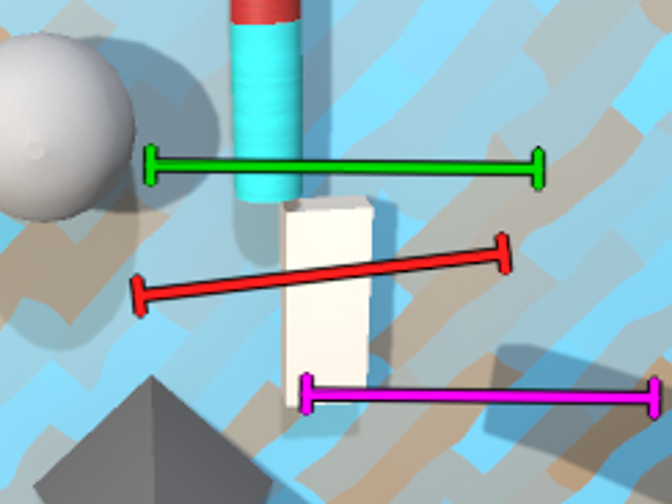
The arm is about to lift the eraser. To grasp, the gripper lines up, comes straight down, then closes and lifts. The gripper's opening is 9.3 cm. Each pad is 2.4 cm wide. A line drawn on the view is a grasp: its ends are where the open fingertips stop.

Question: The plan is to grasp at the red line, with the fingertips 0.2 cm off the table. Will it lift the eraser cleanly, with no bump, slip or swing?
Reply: Yes.
